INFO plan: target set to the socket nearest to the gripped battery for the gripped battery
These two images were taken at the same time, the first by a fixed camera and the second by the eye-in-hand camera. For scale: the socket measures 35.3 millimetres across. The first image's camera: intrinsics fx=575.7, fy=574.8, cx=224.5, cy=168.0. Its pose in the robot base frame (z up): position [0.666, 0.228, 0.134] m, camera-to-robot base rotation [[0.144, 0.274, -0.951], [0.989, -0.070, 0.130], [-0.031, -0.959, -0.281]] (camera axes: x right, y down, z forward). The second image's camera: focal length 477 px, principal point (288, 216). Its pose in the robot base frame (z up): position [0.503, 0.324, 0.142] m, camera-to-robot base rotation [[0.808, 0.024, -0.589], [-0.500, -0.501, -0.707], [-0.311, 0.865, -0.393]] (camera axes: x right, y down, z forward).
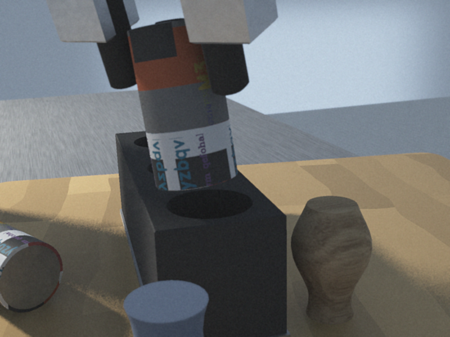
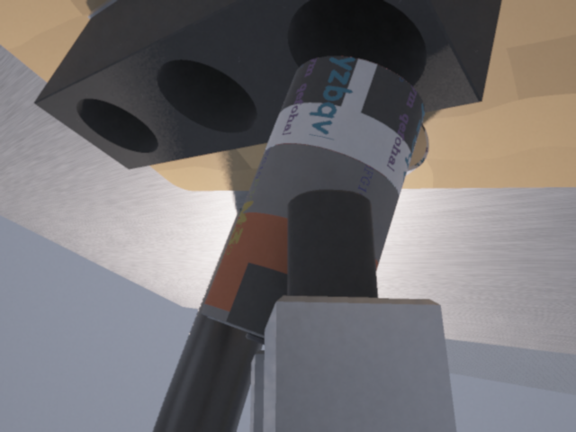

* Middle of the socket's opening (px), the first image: (209, 203)
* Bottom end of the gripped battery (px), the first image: (197, 179)
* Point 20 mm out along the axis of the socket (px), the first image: (207, 155)
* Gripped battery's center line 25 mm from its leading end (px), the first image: (186, 117)
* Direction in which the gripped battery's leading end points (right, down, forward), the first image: [0.16, 0.97, 0.20]
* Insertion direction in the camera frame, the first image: [0.03, 0.96, 0.28]
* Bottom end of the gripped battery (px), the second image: (357, 98)
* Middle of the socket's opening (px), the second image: (354, 53)
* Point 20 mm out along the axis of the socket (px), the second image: (332, 115)
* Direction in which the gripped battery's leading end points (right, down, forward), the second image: [0.33, -0.91, 0.25]
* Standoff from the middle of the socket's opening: 10.9 mm
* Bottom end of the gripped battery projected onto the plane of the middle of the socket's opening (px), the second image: (368, 65)
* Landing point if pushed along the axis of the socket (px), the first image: (198, 205)
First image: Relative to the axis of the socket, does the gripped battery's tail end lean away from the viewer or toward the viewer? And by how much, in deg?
5° away
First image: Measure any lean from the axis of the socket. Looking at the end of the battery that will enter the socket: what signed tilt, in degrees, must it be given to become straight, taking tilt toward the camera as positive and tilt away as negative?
-5°
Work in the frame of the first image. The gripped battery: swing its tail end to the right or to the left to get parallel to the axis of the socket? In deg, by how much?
7° right
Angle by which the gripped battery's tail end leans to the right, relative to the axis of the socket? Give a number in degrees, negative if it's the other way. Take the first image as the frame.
-7
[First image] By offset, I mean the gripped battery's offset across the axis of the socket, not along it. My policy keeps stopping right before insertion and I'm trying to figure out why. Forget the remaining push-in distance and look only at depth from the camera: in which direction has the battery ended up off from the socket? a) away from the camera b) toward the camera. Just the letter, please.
b
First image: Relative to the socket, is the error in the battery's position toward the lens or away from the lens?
Toward the lens
